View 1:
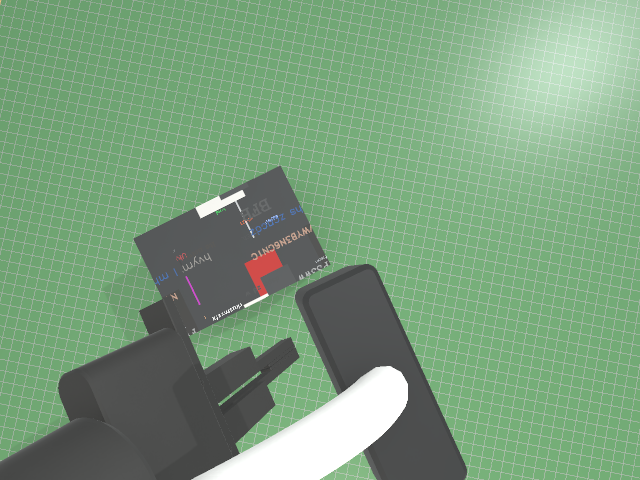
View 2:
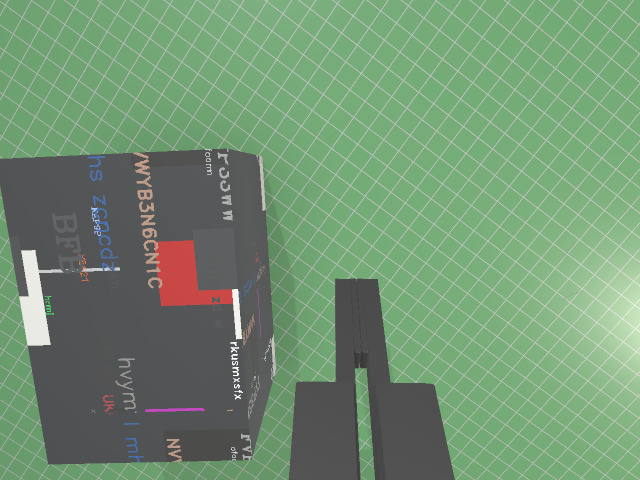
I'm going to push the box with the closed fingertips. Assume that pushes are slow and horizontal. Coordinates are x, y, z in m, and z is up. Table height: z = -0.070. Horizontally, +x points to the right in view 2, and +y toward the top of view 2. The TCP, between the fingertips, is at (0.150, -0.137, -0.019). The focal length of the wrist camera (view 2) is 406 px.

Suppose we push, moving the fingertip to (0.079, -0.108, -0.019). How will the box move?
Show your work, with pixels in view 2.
The push goes from (355, 286) to (158, 206).
In view 2, it goes mostly left.
The center of mass is at (169, 289). Projected to the push's height, it's at (151, 303).
The push's line passes above the center of mass.
Pushing left, above the center of mass, turns it counterclockwise.
Answer: It slides, and turns counterclockwise by about 30° (seen from above).

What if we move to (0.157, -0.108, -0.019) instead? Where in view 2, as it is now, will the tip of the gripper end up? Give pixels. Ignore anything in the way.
(375, 209)

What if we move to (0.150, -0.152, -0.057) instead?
(350, 293)

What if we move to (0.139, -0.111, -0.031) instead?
(325, 212)

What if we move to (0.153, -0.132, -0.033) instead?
(361, 263)

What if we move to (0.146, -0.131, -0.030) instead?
(343, 264)

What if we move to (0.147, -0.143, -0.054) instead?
(342, 277)
